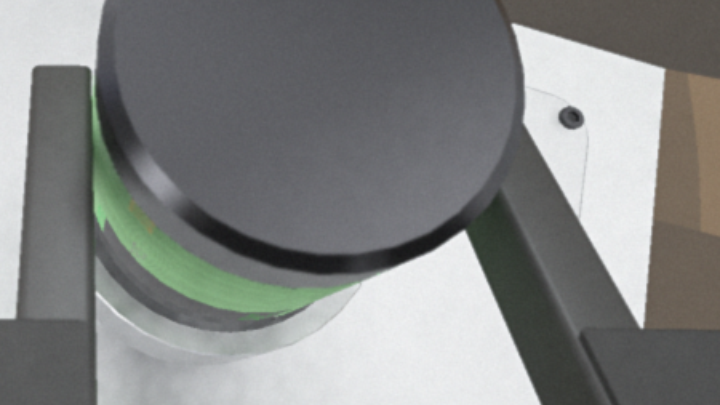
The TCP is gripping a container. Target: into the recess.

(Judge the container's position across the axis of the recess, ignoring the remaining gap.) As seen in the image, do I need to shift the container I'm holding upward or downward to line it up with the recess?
upward
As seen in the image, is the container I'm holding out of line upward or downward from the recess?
downward
